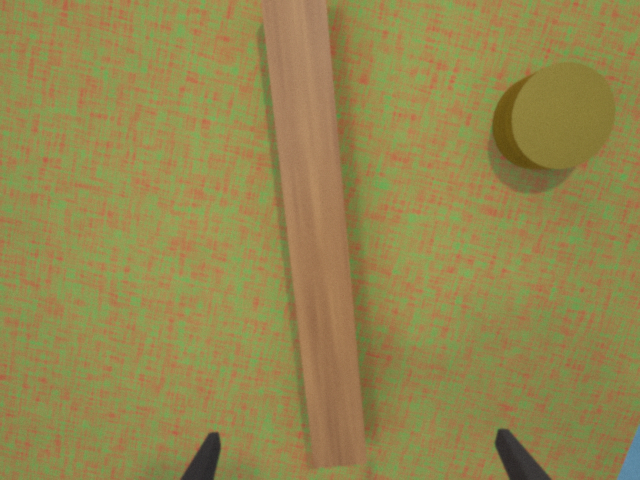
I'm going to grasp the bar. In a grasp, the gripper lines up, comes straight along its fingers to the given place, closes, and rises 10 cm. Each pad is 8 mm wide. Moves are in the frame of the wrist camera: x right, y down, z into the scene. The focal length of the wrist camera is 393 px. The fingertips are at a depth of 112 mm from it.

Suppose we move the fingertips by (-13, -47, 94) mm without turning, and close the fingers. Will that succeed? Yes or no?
Yes

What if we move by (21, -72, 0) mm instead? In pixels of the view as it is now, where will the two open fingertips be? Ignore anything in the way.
(293, 189) and (569, 186)

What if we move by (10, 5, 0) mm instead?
(256, 455) and (532, 452)

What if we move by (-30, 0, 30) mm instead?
(158, 397) and (376, 394)

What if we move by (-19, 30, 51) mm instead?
(205, 448) and (395, 446)
